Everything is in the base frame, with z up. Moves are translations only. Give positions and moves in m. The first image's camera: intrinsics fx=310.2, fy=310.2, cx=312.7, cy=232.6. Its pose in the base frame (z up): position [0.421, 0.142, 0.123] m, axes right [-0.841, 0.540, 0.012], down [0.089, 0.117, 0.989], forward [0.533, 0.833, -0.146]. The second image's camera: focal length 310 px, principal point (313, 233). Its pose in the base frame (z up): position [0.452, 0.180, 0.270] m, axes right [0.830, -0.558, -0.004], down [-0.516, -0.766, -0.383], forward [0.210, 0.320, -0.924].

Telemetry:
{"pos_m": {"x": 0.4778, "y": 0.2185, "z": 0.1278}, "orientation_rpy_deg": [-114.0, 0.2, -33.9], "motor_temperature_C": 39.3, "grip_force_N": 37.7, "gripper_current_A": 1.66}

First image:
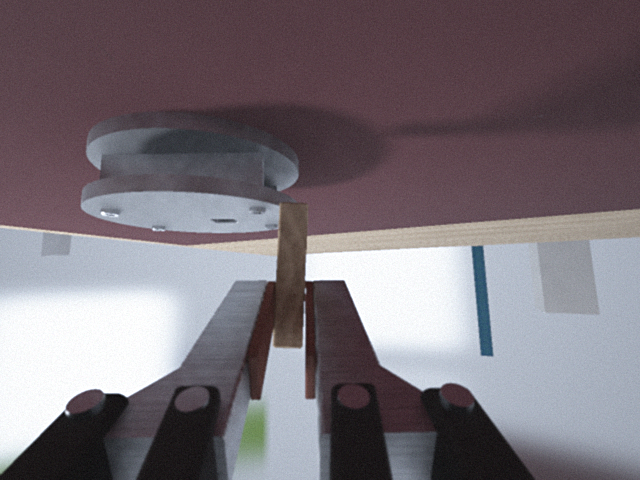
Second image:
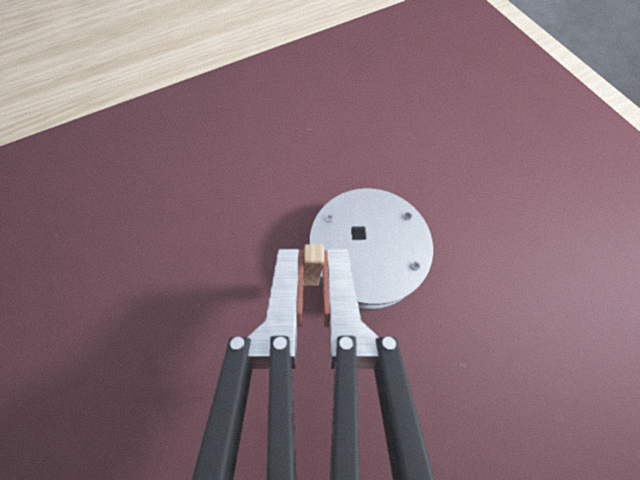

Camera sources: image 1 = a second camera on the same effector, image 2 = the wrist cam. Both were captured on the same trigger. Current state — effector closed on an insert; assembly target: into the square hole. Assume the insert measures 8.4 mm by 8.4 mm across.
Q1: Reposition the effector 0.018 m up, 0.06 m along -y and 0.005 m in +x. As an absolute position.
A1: {"x": 0.4828, "y": 0.1585, "z": 0.1458}

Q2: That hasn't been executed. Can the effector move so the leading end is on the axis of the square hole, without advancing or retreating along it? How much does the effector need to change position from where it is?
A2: {"x": 0.0388, "y": 0.0072, "z": 0.0000}
